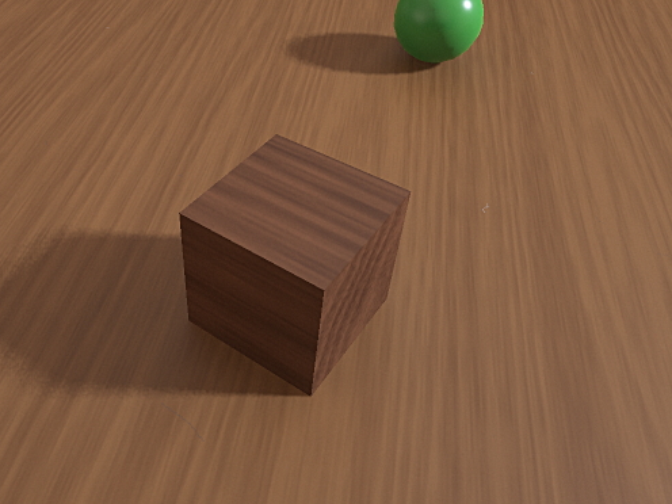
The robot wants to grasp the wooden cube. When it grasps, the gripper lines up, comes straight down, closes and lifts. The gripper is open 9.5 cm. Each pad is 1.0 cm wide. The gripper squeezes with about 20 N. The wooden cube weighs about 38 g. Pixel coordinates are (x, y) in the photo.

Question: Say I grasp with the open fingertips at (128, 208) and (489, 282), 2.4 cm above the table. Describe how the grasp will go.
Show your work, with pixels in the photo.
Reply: Way in: clear.
The fingers overlap it by 1.6 cm from their tips.
Width at the pads: 4.5 cm
Once gripped, the pads press on it about 20° from head-on.
Weight: about 38 g
Center of mass: (292, 259), 0.2 cm horizontally from the middle of where it's gripped
The pads can hold that.
Answer: It's held firmly, and lifts cleanly.
